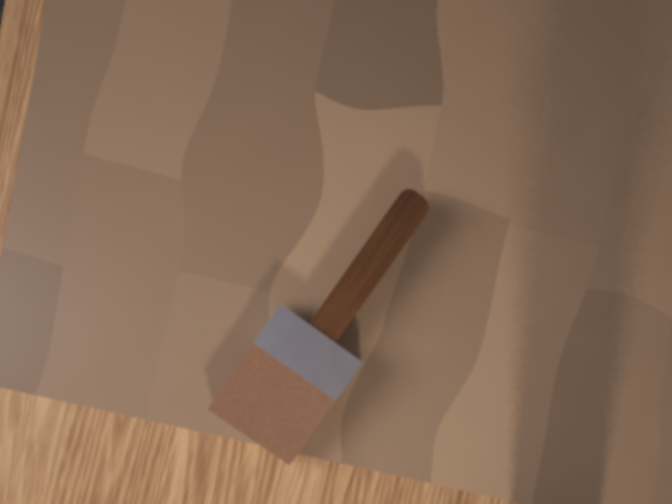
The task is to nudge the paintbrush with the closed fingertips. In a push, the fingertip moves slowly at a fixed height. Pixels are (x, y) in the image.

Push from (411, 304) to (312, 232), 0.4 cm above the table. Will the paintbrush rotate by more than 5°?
Yes.
